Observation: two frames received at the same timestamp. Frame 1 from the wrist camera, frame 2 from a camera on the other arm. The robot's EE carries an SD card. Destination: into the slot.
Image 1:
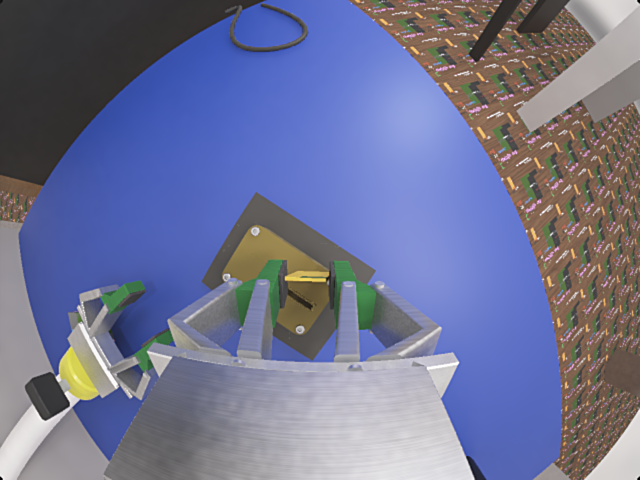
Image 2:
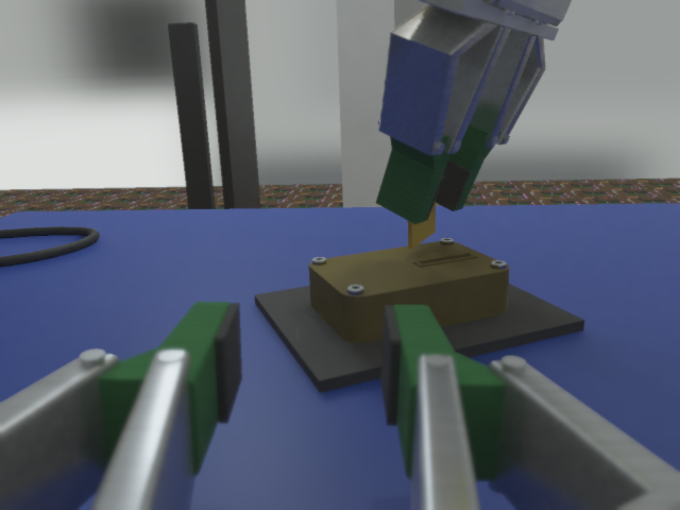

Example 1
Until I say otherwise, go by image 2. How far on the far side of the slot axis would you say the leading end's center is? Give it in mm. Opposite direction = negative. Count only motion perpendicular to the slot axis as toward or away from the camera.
+19.7
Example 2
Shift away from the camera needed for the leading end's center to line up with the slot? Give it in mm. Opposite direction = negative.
-19.7
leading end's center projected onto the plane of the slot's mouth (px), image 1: (314, 272)
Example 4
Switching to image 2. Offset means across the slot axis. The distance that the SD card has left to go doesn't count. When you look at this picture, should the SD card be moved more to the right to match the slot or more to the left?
right
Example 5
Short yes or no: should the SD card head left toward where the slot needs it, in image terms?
No
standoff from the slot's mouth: 2.6 mm
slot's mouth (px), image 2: (445, 258)
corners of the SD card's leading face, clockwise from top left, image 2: (408, 248), (431, 231), (435, 232), (412, 249)
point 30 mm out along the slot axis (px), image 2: (446, 191)
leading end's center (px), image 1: (314, 273)
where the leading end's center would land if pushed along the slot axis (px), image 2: (422, 245)
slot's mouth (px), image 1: (296, 297)
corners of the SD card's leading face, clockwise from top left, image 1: (297, 271), (332, 272), (332, 275), (297, 273)
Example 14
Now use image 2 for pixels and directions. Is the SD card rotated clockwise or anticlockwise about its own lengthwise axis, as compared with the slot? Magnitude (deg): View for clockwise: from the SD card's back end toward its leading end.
33° anticlockwise
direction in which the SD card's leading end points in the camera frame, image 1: [0.15, 0.02, 0.99]
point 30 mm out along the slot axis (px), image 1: (289, 306)
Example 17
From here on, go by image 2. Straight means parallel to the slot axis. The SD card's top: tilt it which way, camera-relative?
Away from the camera.
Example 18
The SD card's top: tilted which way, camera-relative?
Toward the camera.
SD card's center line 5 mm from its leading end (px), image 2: (422, 230)
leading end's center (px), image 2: (422, 240)
